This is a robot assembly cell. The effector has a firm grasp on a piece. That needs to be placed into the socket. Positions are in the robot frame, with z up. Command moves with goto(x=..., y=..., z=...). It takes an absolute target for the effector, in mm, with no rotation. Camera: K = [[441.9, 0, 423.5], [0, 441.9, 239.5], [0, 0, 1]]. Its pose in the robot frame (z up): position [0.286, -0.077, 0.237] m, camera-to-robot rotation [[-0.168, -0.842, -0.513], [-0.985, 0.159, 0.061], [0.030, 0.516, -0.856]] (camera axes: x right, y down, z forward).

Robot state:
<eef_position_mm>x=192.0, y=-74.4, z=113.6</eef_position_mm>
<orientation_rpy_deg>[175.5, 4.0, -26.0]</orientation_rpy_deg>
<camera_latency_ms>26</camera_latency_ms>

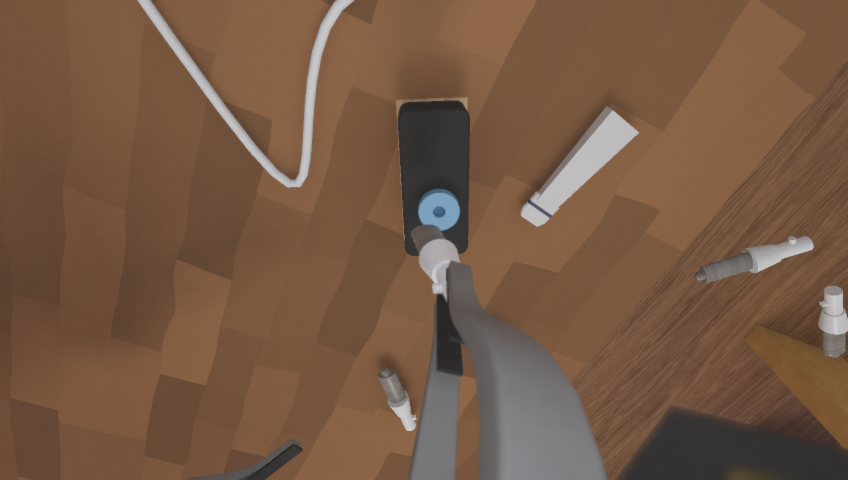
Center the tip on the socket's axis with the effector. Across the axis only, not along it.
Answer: goto(x=191.4, y=-82.6, z=113.6)
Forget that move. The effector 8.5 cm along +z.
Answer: goto(x=192.0, y=-74.4, z=198.6)
